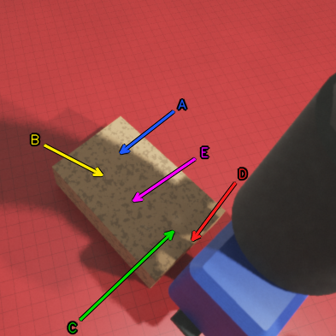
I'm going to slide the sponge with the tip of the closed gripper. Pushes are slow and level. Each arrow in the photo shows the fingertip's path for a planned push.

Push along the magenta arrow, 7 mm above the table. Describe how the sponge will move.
It slides along with almost no turn.
